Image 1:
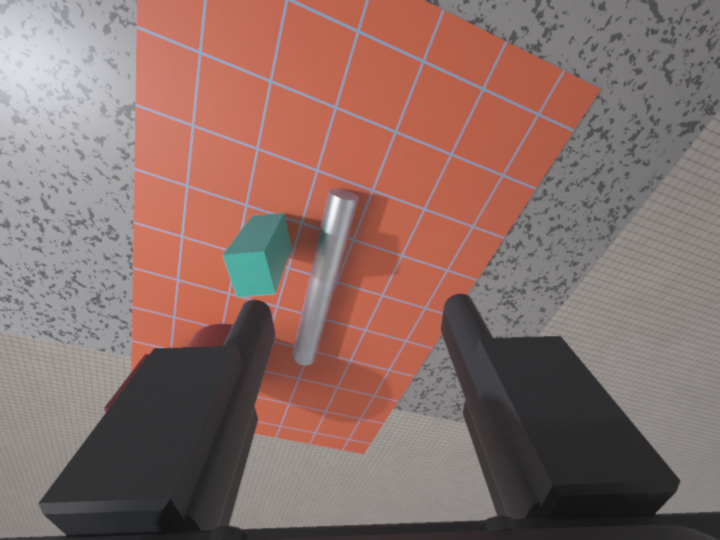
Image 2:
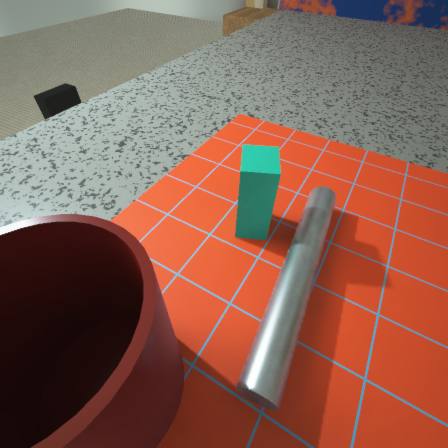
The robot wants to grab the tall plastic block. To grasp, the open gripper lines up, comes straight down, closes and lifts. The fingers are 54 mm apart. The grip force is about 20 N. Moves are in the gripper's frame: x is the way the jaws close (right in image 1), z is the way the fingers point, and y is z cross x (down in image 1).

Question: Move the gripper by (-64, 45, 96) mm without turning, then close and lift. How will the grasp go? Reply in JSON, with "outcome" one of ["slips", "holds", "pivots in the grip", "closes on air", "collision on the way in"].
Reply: {"outcome": "holds"}
